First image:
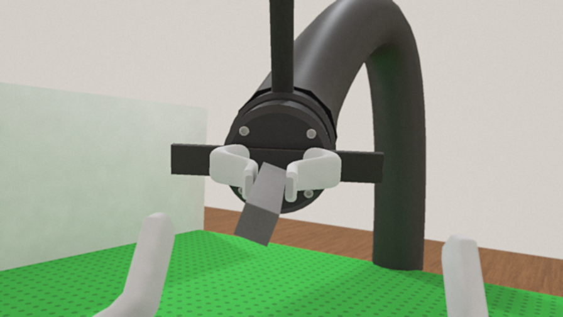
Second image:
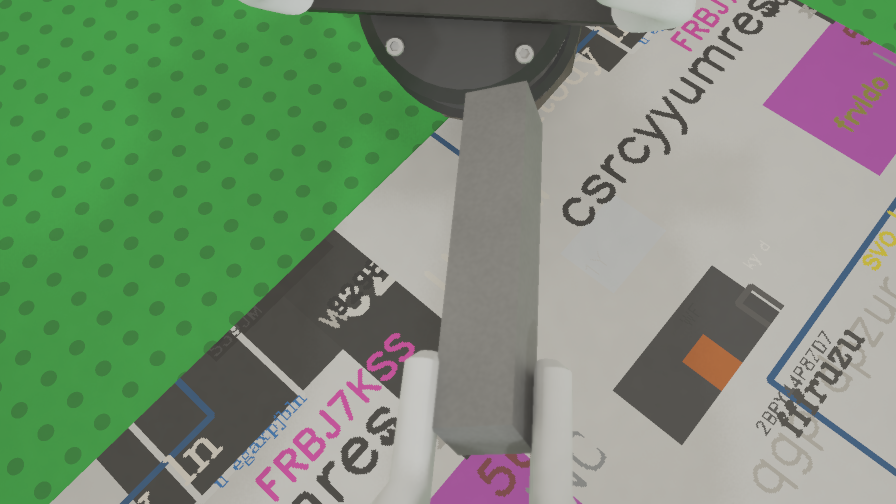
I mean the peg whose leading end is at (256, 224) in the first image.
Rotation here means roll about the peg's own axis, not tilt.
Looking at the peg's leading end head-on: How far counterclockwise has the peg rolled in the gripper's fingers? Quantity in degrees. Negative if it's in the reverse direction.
-19
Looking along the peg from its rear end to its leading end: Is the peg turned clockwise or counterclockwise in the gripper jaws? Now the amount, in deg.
Counterclockwise, 19 deg
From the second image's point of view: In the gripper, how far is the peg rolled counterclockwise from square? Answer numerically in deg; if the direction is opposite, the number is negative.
19
